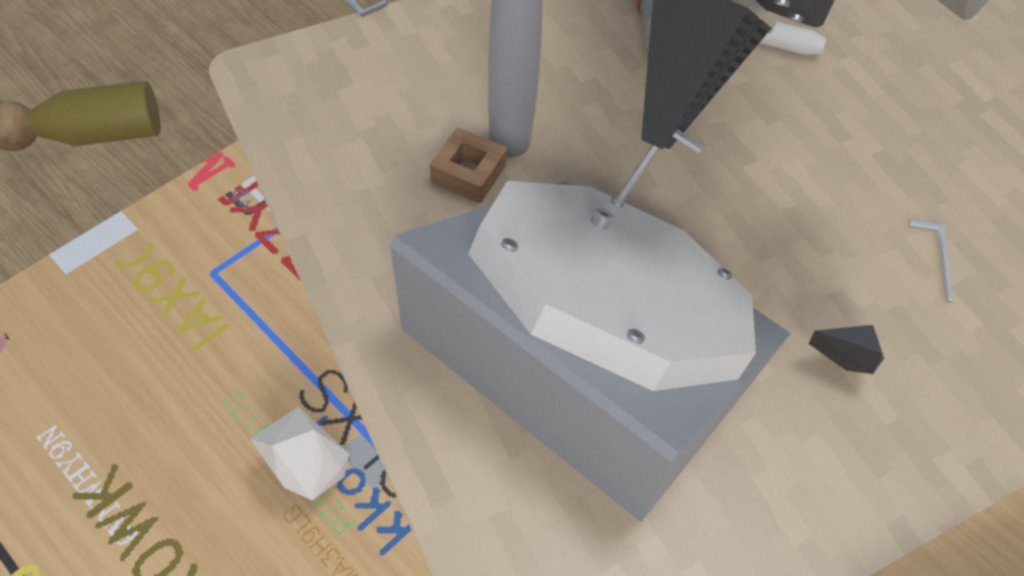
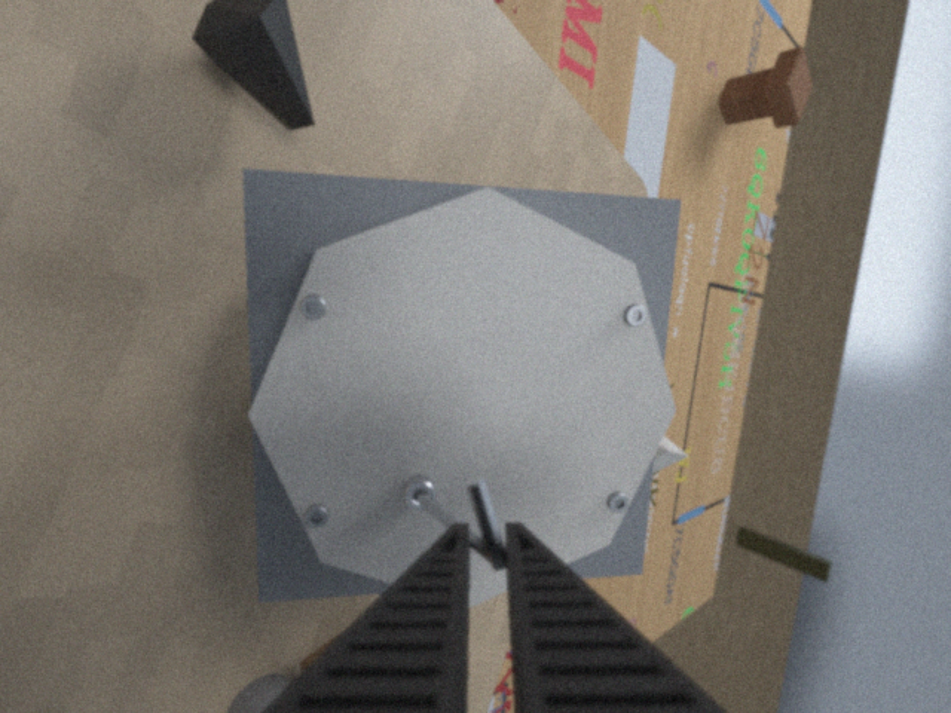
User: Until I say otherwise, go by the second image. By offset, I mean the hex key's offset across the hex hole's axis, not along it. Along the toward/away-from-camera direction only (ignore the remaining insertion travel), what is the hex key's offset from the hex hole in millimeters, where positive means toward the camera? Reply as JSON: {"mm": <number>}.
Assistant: {"mm": 3}
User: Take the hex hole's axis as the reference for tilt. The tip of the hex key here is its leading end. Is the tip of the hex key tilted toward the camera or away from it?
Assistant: away
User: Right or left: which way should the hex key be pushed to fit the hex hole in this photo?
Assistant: It should be pushed to the left.
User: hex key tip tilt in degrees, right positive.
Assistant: -16.0
